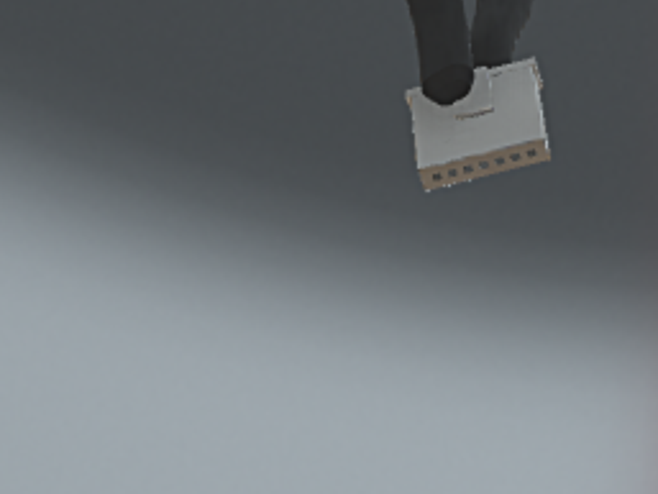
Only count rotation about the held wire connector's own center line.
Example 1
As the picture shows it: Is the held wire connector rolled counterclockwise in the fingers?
no
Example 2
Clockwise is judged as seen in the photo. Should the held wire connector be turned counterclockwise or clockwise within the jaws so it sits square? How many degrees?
counterclockwise, 19°
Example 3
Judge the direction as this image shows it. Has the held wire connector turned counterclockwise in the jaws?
no
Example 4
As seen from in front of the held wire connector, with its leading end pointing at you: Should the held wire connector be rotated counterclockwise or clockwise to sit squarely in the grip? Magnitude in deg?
counterclockwise, 19°
